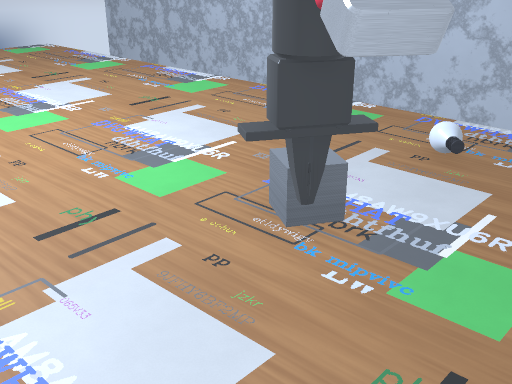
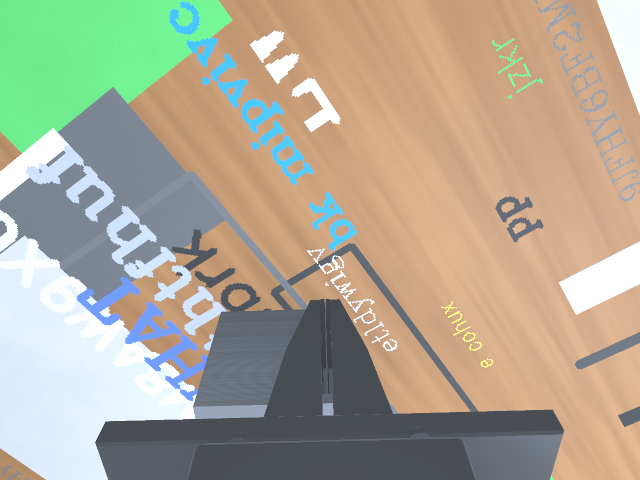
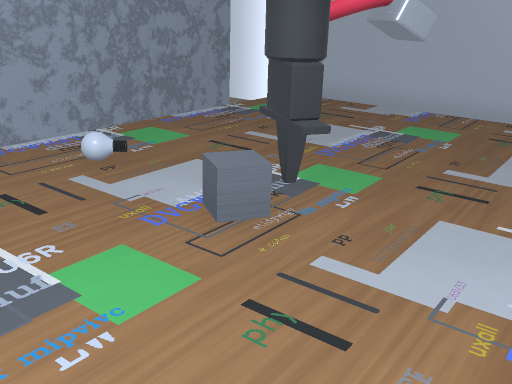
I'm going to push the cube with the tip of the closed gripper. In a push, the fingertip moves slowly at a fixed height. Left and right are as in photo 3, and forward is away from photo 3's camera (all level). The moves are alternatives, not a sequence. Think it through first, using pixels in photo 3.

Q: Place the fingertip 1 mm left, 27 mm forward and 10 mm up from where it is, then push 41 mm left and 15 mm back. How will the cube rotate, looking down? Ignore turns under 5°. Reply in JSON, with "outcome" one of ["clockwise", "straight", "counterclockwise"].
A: Center of mass: (235, 184)
Path: (286, 161) to (238, 164)
Looking along the push, its line passes 10 mm right of the center of mass.
Pushing on the right turns it counterclockwise.
Answer: {"outcome": "counterclockwise"}

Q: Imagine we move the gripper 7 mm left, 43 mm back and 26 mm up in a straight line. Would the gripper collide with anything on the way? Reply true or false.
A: Path of the gripper's tip: (288, 181) to (284, 166)
Height above the table: 27 mm to 52 mm
Nothing is in the way.
Answer: false
